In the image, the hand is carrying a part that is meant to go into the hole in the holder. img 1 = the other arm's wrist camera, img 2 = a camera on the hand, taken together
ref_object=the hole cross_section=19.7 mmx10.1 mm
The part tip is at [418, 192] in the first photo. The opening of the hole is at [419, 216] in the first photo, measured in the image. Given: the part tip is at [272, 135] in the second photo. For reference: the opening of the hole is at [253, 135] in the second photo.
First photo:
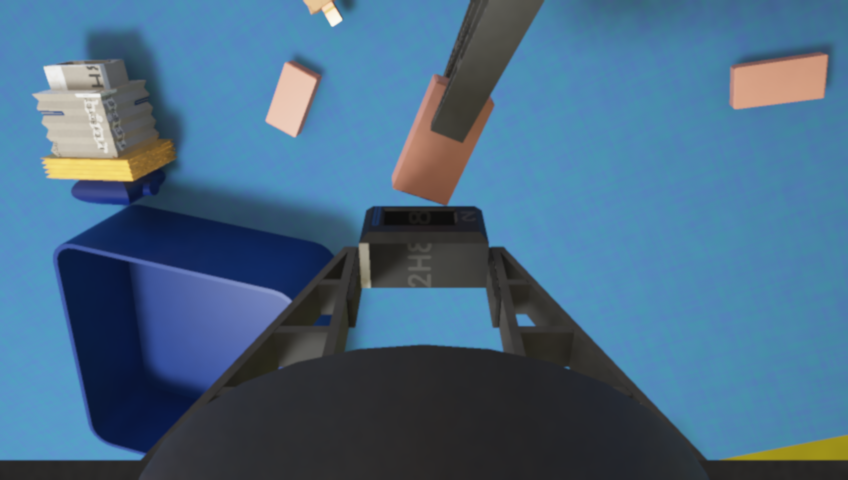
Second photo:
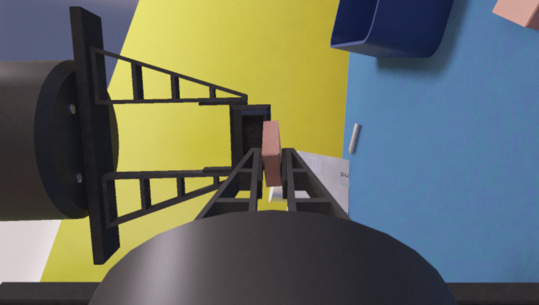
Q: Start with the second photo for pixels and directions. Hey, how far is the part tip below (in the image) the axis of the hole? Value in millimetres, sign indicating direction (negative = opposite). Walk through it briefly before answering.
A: Tip at [272, 135], hole at [253, 135]
Gap along the axis ≈ 3.3 mm
Pushed straight in, it lands at [272, 134]
Its miss has a component of 0.9 px toward the top of the picture
Scale that way ≈ 1.95 px/mm
Offset = 0.9 / 1.95 = 0.5 mm
So: -0.5

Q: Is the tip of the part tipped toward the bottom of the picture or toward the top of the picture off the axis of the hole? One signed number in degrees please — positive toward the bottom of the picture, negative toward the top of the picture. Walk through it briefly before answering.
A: Tip at [272, 135]
30 mm back along its center line: [272, 167]
If it were straight, that would be at [276, 142]
The difference has a component of 26.0 px toward the bottom of the picture
At about 2.32 px/mm, that's 26.0 / 2.32 = 11.2 mm
Its rear end leans asin(11.2 / 30) = 22° that way, so its tip points toward the top of the picture
So: -22

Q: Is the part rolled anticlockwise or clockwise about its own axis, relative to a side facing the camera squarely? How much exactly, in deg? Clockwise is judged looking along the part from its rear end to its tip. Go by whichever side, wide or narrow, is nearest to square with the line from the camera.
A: anticlockwise, 6°

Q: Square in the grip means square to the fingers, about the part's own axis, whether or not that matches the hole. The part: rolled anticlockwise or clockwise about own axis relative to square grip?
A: anticlockwise

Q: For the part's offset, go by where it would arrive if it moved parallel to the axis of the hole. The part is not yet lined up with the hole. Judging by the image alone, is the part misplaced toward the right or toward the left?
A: Toward the right

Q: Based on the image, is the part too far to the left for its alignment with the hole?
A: No

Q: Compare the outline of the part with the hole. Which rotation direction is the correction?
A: Clockwise

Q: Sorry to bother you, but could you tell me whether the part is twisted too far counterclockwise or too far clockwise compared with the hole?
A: Counterclockwise
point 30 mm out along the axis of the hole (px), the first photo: [418, 109]
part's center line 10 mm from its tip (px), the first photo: [431, 162]
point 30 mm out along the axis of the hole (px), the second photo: [253, 142]
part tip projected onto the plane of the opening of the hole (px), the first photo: [418, 202]
